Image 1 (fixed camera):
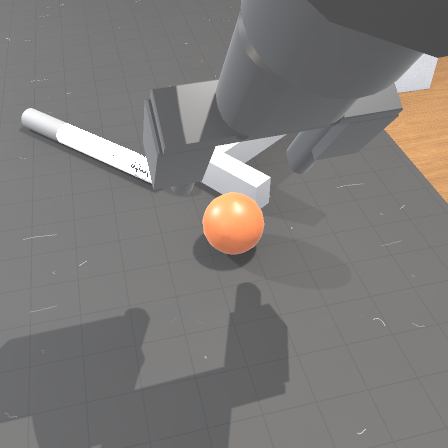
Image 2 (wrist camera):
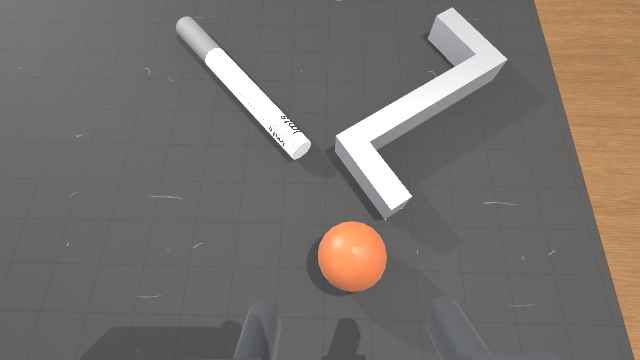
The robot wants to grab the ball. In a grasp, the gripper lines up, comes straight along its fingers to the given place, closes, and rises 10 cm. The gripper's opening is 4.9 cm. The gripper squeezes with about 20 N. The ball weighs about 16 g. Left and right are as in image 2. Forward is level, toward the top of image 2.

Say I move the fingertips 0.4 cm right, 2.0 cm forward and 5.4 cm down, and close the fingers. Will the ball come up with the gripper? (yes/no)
no

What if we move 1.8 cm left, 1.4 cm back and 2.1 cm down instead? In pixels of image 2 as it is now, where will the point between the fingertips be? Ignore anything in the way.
(303, 355)

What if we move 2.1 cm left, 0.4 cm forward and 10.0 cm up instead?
(146, 291)
